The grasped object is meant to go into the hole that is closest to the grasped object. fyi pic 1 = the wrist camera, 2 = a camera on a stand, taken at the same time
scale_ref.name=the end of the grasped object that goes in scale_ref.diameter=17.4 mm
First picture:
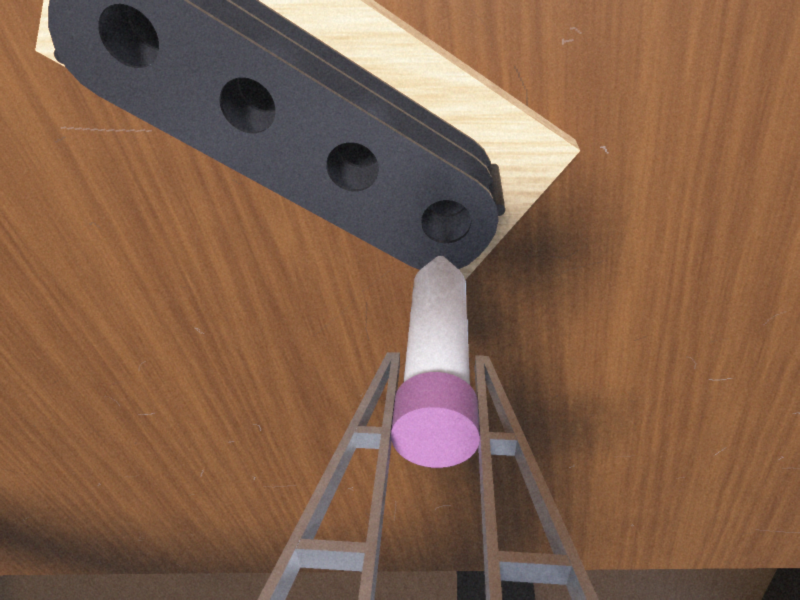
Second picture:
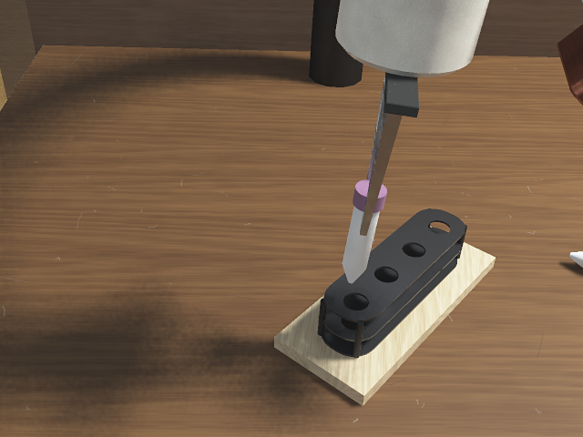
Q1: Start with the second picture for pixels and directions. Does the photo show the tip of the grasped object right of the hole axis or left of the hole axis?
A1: left
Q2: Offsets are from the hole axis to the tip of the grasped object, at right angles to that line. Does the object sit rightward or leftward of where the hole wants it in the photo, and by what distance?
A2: Leftward, 6 mm
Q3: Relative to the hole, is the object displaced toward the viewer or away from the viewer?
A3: Away from the viewer
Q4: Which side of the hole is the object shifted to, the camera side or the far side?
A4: The far side, 2 mm.
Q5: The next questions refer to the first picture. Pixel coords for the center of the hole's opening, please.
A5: (446, 222)
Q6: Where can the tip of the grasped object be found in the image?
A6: (440, 261)
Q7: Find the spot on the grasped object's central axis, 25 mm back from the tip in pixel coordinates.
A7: (439, 301)
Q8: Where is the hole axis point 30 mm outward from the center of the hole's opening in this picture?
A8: (445, 269)
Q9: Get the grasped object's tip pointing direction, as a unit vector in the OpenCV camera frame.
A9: [0.08, -0.57, 0.82]
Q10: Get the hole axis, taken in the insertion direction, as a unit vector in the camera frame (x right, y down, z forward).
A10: [0.07, -0.63, 0.78]
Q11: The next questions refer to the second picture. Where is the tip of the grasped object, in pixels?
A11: (350, 281)
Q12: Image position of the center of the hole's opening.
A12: (356, 301)
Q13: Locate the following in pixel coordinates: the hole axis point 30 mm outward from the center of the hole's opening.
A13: (360, 270)
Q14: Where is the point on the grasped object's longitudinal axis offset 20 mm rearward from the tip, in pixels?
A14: (355, 260)
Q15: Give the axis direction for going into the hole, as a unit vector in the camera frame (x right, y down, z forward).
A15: [-0.03, 0.80, 0.60]
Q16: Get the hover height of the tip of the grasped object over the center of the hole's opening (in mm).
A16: 17
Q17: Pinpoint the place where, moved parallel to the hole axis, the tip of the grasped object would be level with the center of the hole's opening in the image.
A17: (348, 299)
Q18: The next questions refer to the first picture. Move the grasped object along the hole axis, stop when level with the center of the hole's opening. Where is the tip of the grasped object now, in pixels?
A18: (441, 234)
